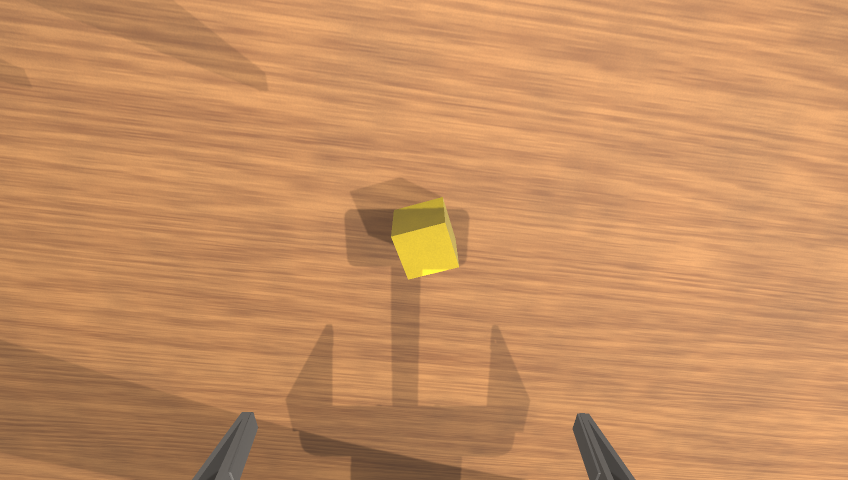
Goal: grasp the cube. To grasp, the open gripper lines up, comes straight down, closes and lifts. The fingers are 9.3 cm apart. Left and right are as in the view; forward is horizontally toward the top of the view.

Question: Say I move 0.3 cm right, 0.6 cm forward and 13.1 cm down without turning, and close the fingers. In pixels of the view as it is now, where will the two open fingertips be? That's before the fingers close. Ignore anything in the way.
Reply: (338, 199) and (509, 200)

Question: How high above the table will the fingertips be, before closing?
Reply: 0.8 cm

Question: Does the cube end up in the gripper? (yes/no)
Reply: no
